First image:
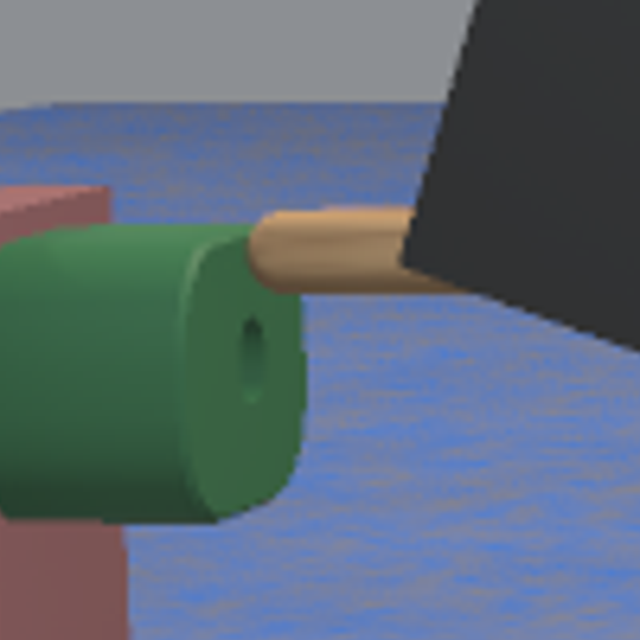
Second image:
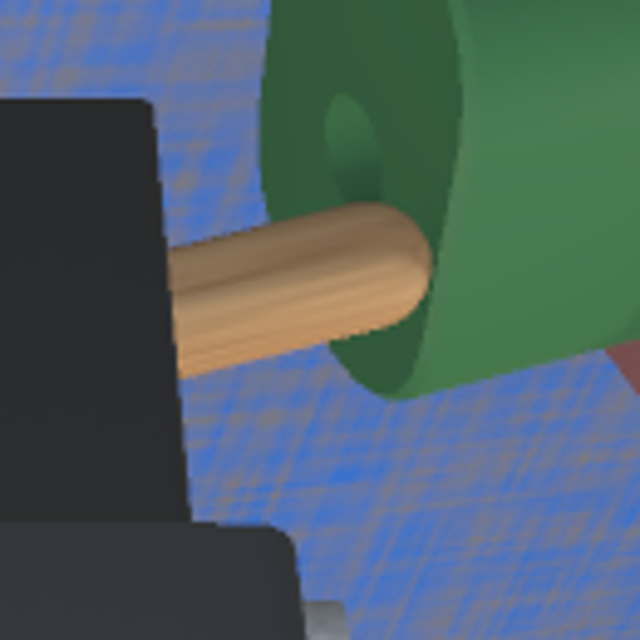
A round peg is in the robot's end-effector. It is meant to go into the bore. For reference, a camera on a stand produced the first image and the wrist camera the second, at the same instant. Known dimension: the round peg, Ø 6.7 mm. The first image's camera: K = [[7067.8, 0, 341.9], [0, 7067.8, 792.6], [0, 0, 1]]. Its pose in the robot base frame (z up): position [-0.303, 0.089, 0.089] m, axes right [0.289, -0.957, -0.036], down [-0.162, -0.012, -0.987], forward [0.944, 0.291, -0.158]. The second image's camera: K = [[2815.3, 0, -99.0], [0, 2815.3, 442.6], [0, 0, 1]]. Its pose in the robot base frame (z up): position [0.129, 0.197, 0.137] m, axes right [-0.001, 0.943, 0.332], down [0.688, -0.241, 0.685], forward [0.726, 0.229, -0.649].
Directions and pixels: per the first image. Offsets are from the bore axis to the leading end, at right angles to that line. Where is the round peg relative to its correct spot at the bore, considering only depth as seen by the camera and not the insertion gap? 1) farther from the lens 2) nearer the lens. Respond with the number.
2
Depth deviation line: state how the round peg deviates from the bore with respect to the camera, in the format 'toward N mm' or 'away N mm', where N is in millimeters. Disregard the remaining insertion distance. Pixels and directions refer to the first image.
toward 1.2 mm
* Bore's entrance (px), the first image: (252, 360)
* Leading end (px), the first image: (248, 253)
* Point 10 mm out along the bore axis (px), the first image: (373, 360)
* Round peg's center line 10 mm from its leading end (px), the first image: (369, 251)
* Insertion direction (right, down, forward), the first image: [-0.96, -0.01, 0.29]
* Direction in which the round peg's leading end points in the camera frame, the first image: [-0.96, -0.01, 0.29]
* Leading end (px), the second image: (423, 251)
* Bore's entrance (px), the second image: (353, 155)
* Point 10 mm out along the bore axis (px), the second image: (185, 196)
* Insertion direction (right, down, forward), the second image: [0.94, -0.24, 0.23]
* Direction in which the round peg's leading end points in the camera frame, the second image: [0.94, -0.24, 0.23]
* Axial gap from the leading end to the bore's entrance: 0.2 mm
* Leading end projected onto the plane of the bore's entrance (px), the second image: (425, 250)
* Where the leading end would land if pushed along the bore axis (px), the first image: (246, 253)
